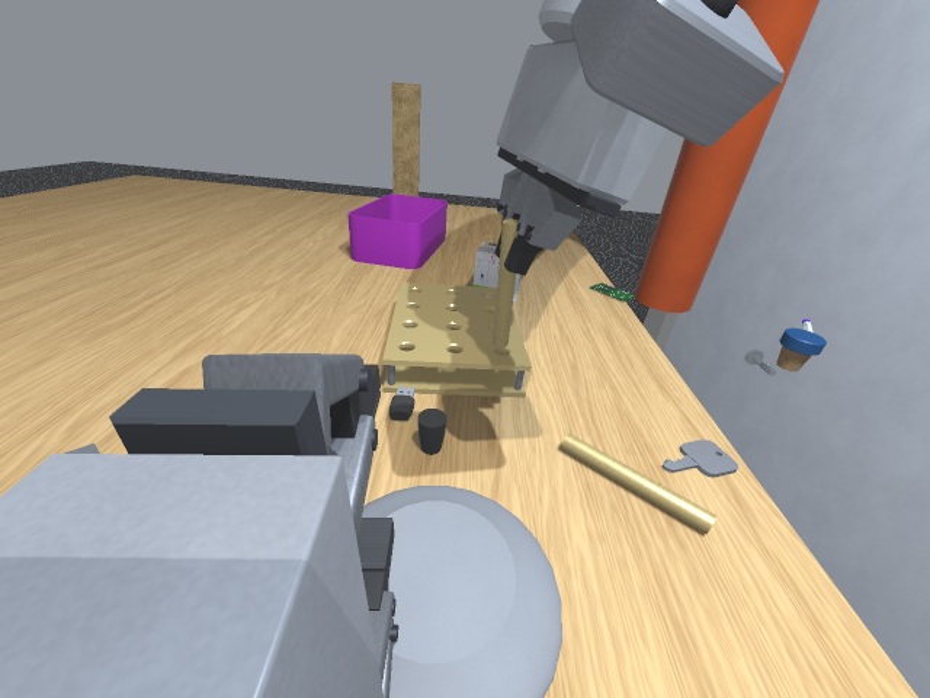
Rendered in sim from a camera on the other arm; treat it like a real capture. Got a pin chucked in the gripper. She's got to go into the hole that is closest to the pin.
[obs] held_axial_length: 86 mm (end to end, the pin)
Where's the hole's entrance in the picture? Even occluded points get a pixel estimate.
(501, 350)
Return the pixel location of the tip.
(500, 343)
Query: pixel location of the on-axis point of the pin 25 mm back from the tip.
(503, 312)
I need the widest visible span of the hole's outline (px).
16 px
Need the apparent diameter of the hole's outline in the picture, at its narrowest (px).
8 px
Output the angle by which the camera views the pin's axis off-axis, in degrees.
57°
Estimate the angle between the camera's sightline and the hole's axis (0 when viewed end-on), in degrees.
60°
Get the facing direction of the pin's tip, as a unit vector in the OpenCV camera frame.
[-0.03, 0.82, 0.58]
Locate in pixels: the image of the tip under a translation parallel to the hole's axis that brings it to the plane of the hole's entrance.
(498, 358)
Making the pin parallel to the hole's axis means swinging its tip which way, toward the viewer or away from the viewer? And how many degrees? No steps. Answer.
Toward, 4°
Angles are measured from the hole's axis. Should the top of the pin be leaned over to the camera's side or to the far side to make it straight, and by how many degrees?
To the far side, 4 degrees.
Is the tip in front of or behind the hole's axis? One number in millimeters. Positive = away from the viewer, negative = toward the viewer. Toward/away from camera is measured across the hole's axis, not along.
-11
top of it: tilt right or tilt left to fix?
right
